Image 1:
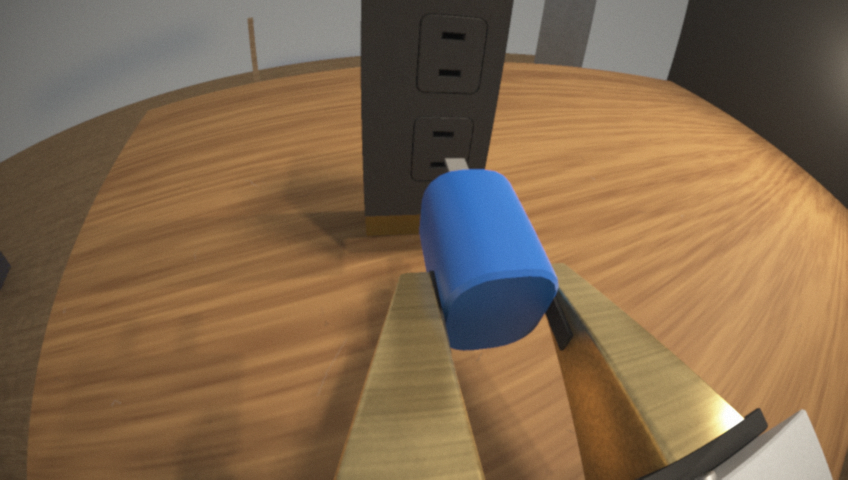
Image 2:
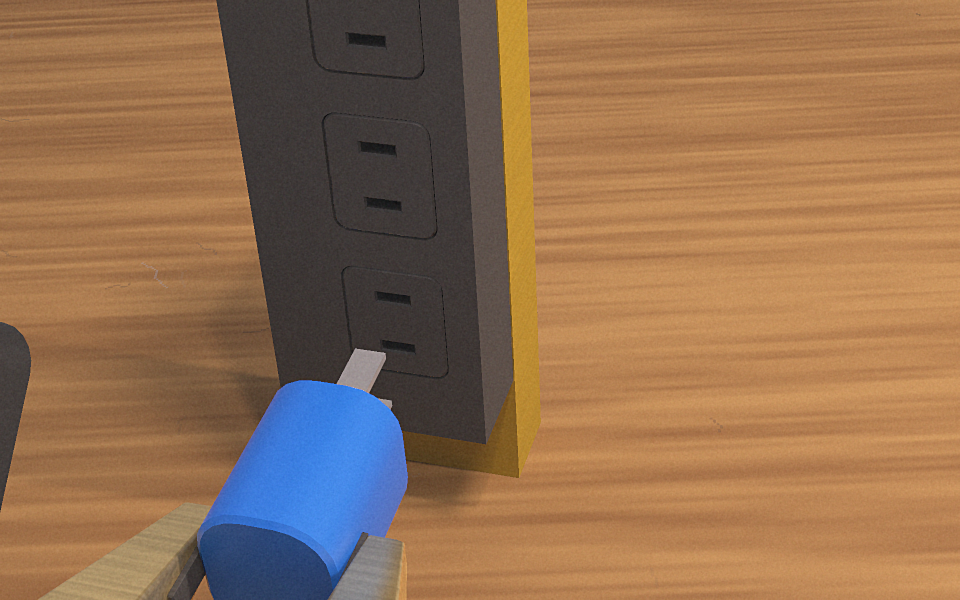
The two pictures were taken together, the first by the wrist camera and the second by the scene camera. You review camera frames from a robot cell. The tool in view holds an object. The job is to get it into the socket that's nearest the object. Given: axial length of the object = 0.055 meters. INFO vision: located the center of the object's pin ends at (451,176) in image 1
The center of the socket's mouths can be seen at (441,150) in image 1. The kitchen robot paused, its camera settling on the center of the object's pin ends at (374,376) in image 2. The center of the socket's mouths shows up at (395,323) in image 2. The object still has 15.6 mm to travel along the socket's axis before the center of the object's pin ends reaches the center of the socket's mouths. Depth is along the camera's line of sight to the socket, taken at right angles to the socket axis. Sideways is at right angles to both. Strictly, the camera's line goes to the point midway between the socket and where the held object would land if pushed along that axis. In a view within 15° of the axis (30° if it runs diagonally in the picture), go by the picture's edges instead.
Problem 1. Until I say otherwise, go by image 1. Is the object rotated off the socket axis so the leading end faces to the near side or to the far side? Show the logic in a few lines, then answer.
Leading end at (451,176)
50 mm back along its center line: (492,299)
If it were straight, that would be at (493,294)
The difference has a component of 4.2 px to the far side
At about 2.42 px/mm, that's 4.2 / 2.42 = 1.7 mm
Its tail end leans asin(1.7 / 50) = 2° that way, so its leading end points to the near side
So: near side

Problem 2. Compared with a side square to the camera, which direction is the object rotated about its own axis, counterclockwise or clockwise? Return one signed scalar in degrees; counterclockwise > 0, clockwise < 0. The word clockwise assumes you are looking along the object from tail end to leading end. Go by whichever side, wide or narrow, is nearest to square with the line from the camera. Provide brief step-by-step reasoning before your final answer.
Across its leading end, its midline runs from (442,176) to (461,176)
Square to the camera, that would run from (442,179) to (460,173)
So it's rolled about 22° clockwise
So: -22

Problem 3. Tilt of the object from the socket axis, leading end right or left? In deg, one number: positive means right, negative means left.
+1

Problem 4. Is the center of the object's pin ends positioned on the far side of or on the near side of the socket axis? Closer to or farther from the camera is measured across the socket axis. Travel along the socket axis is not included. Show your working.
Image 1: leading end at (451,176), socket at (441,150)
Image 2: leading end at (374,376), socket at (395,323)
Let g be the gap along the axis, d the offset away from image 1's camera, and s the offset to the right in image 1
s ≈ 0.2 mm
In image 1 it looks 9.2 mm out along the axis: 0.5 g + 0.86 d = 9.2
In image 2 it looks 1.4 mm across the axis (right is positive): 0.77 d + 0.64 s = 1.4
Solving: g = 15.6 mm, d = 1.7 mm
So: far side
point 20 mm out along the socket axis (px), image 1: (452,179)
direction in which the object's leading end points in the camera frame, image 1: [-0.13, -0.70, 0.70]
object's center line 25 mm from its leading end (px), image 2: (330,463)
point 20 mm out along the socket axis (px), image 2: (362,384)
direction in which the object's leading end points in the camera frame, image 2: [0.28, -0.62, 0.74]
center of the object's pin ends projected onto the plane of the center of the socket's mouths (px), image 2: (399,329)
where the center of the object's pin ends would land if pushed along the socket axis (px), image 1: (443,153)

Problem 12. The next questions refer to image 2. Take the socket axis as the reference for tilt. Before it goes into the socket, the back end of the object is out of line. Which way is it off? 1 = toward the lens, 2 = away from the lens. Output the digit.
2
